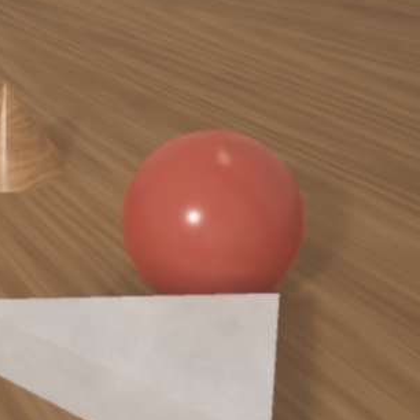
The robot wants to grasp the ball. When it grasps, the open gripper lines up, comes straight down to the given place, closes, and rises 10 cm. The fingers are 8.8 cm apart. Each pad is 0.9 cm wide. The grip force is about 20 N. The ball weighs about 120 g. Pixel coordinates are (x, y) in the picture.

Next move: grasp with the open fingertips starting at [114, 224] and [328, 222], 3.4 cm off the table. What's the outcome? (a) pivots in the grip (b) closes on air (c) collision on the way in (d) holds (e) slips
d
